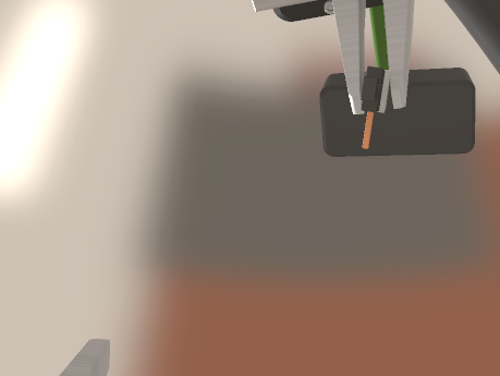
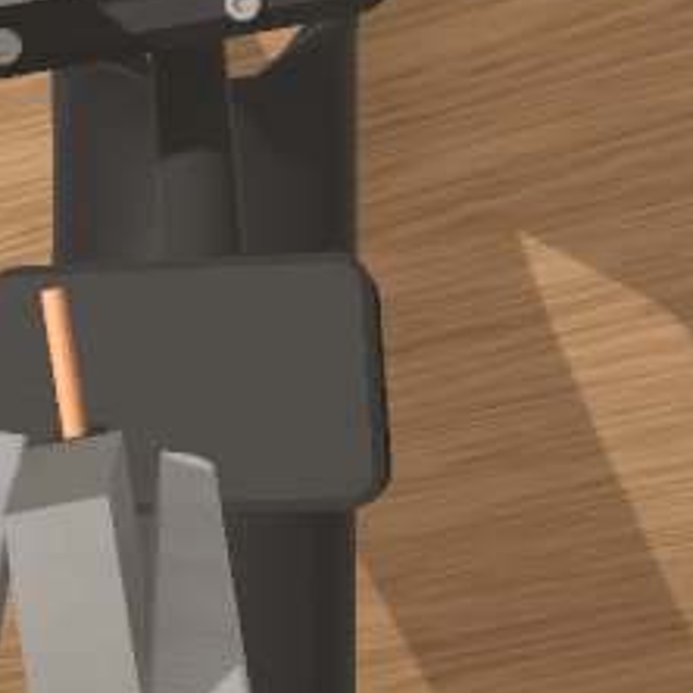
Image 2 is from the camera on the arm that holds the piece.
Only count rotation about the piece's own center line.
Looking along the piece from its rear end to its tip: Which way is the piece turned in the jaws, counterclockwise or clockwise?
Counterclockwise
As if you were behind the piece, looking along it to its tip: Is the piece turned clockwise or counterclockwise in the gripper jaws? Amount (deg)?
17 degrees counterclockwise
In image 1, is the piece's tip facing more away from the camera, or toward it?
Toward
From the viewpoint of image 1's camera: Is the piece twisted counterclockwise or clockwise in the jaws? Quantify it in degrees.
17 degrees clockwise
